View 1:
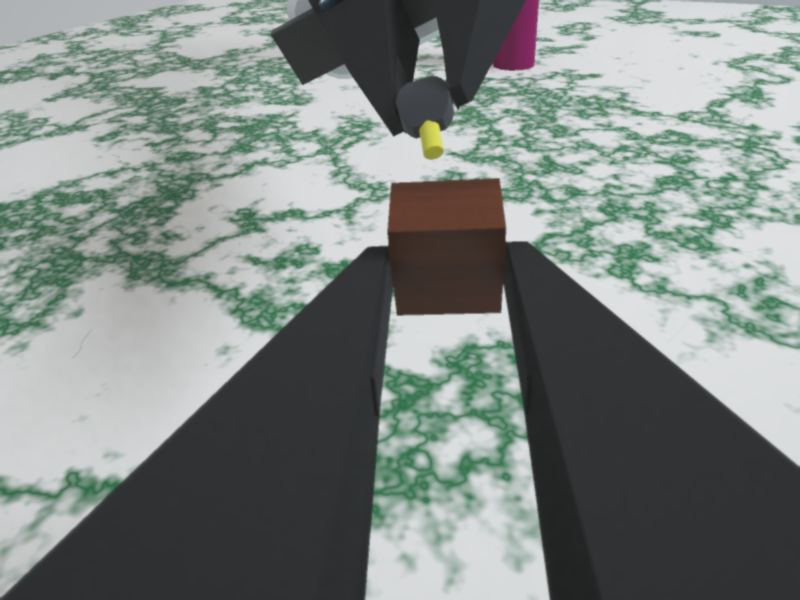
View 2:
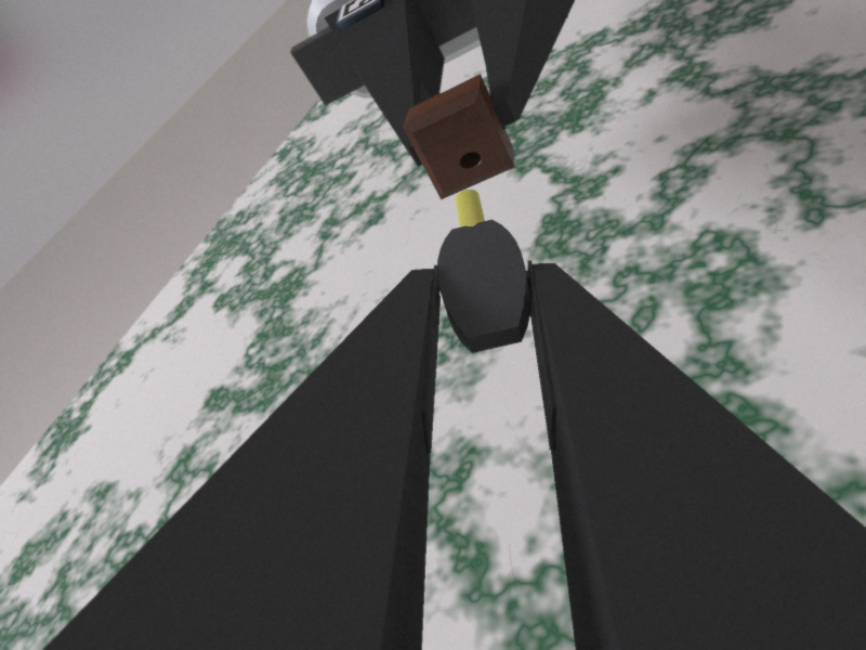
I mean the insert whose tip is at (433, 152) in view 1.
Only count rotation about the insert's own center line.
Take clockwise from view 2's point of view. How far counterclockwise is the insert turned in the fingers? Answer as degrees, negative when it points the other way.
10
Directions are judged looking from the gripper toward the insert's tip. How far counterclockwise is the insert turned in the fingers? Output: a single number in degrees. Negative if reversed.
10
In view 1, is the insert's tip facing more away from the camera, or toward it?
Toward
